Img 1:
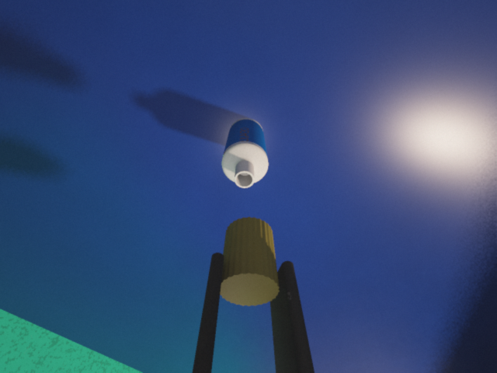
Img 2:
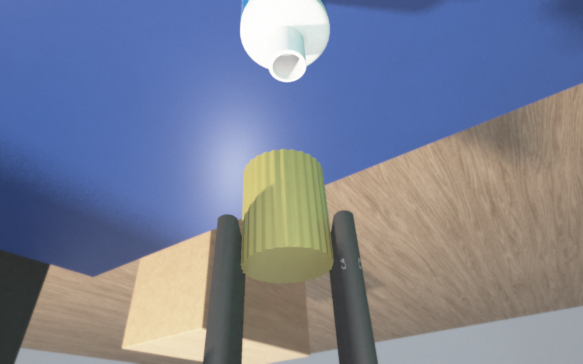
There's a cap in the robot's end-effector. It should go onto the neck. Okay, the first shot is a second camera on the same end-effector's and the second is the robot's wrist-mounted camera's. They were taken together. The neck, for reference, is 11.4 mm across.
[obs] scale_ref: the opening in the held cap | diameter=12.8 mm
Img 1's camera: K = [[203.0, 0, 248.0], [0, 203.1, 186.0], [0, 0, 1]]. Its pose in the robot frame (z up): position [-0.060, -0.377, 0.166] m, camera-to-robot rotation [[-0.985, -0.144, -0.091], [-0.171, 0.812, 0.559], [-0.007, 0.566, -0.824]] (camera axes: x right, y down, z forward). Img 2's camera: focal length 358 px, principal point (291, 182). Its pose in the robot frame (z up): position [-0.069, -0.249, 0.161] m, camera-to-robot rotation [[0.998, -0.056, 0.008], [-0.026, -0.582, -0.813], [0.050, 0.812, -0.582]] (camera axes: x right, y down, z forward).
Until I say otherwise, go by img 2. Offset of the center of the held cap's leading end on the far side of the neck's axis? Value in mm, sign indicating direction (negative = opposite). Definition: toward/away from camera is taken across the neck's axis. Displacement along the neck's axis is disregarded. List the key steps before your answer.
Img 2: leading end at (283, 174), neck at (287, 67)
Img 1: leading end at (249, 234), neck at (244, 179)
Let g be the gap along the axis, d the offset away from img 2's camera, and s the offset to the right in img 2
s ≈ -2.8 mm
In img 2 it looks 24.3 mm out along the axis: 0.6 g + 0.8 d + 0.02 s = 24.3
In img 1 it looks 21.6 mm out along the axis: 0.54 g - 0.84 d - 0.1 s = 21.6
Solving: g = 40.1 mm, d = 0.4 mm
=> 0.4
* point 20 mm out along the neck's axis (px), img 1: (243, 202)
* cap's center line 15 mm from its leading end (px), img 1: (248, 267)
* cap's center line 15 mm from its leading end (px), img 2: (285, 231)
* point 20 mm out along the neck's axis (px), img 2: (291, 113)
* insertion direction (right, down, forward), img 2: [-0.05, -0.81, 0.58]
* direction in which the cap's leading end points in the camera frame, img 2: [-0.05, -0.81, 0.58]
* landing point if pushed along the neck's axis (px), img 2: (278, 68)
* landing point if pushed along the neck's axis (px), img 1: (249, 179)
